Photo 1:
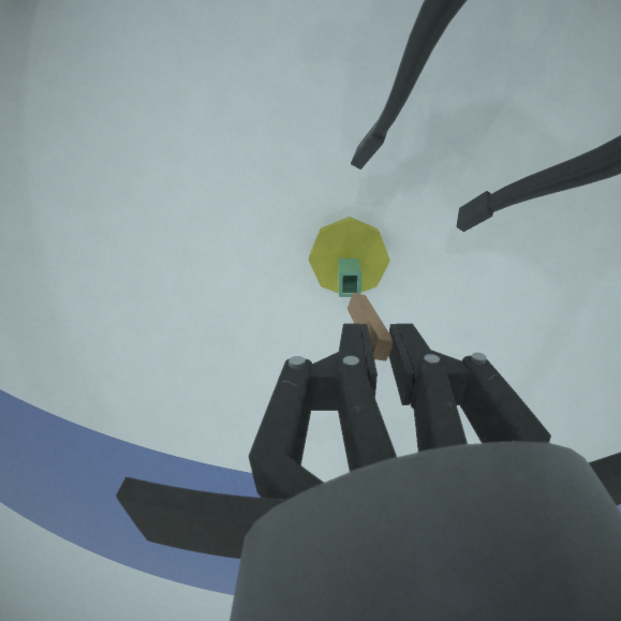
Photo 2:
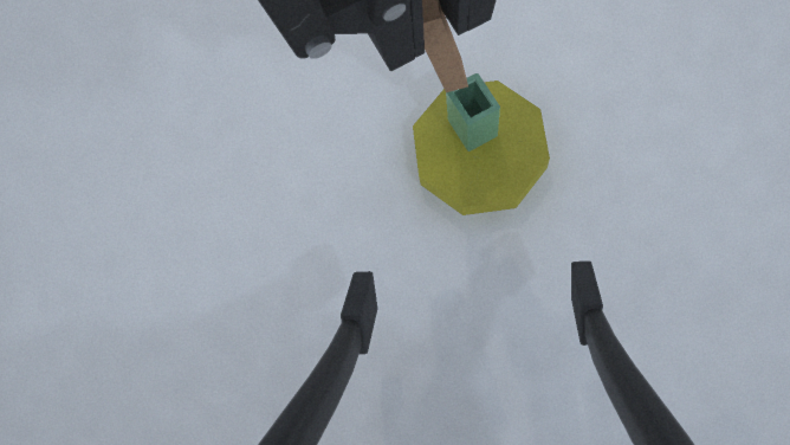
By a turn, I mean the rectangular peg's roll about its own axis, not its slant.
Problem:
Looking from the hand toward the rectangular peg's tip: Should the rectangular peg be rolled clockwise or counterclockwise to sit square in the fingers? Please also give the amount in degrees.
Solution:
counterclockwise, 17.7°
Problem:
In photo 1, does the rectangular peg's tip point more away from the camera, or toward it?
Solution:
away
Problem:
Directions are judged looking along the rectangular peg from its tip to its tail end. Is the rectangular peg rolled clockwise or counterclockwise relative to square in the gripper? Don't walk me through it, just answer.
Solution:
counterclockwise
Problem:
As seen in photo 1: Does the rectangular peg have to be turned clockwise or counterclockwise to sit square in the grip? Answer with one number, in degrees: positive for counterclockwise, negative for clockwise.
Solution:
17.7
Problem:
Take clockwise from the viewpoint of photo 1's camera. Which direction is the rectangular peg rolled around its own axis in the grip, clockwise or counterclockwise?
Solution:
clockwise
